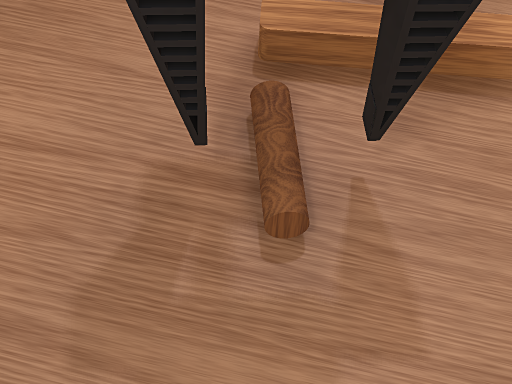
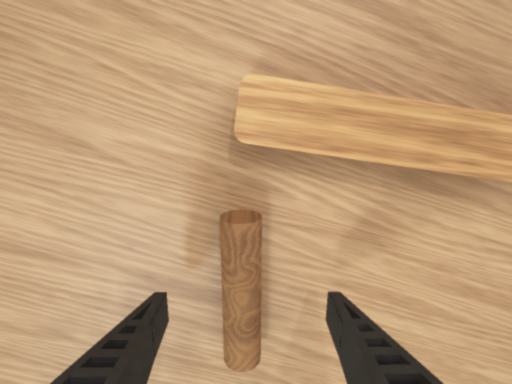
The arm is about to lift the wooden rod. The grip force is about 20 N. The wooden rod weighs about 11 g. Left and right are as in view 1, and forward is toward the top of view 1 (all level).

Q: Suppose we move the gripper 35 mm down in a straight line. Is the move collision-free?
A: No.
